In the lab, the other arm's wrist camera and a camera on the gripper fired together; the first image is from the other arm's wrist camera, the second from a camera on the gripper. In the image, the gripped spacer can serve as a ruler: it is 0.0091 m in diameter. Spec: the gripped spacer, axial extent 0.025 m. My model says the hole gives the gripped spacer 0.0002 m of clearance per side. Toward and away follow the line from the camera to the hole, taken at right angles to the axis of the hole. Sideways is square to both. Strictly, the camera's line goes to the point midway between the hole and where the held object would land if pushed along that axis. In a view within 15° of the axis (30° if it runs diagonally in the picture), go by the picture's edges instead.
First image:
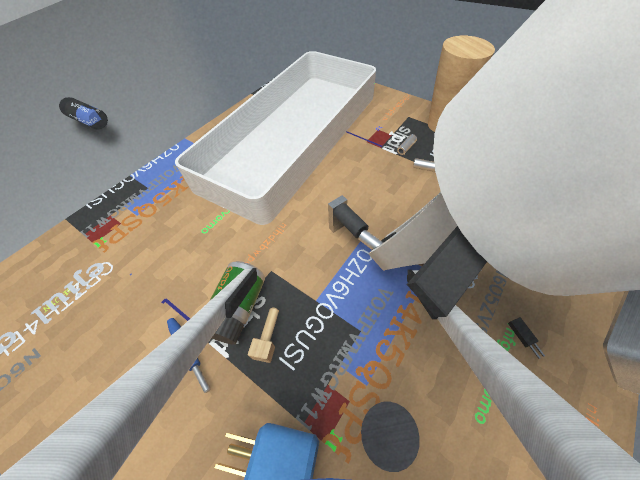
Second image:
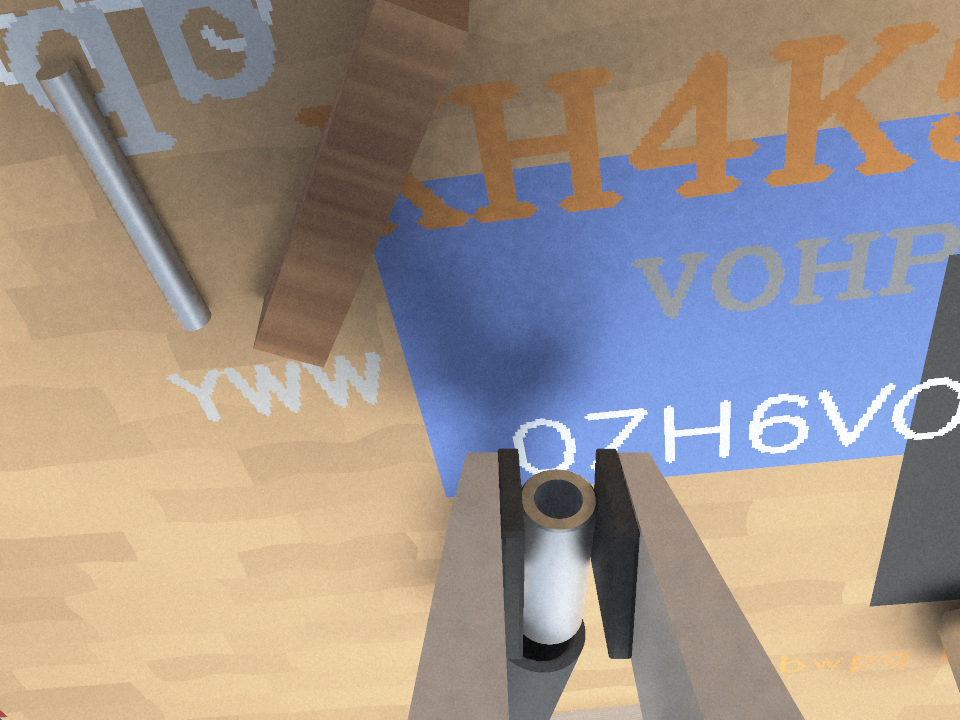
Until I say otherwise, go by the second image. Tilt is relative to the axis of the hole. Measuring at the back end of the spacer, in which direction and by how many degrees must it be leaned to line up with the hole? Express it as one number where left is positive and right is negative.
-9°
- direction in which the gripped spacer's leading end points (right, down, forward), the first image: [-0.72, -0.56, 0.40]
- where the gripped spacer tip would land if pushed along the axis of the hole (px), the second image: [545, 619]
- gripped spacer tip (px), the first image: [362, 234]
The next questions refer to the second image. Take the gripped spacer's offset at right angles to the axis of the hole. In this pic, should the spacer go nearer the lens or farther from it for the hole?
Nearer
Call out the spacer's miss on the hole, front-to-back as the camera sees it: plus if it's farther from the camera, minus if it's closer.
+1.5 mm
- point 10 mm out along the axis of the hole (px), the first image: [371, 240]
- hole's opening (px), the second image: [537, 627]
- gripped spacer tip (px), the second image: [548, 613]
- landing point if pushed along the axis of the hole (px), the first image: [360, 233]
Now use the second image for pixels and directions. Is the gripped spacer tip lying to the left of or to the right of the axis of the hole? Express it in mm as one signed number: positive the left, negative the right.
-0.6
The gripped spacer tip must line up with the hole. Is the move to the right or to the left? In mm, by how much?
left, 0.6 mm
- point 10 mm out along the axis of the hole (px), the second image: [553, 586]
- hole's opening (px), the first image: [362, 231]
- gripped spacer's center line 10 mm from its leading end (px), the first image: [373, 242]
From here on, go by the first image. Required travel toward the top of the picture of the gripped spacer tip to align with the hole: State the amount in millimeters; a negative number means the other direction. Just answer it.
1.5
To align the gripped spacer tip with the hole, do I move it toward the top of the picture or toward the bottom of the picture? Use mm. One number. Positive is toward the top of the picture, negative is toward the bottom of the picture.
1.5
